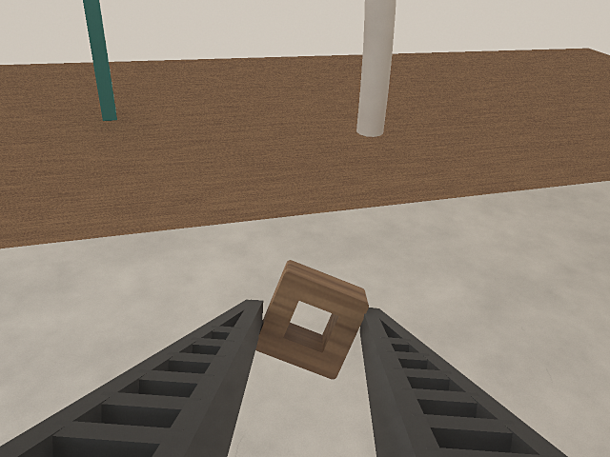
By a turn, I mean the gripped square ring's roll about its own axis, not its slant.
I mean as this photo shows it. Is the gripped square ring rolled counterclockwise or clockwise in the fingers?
Clockwise

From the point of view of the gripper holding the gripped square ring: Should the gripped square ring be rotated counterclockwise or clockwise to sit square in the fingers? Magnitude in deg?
18.7° counterclockwise

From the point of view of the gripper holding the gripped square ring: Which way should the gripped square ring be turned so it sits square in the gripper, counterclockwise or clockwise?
Counterclockwise
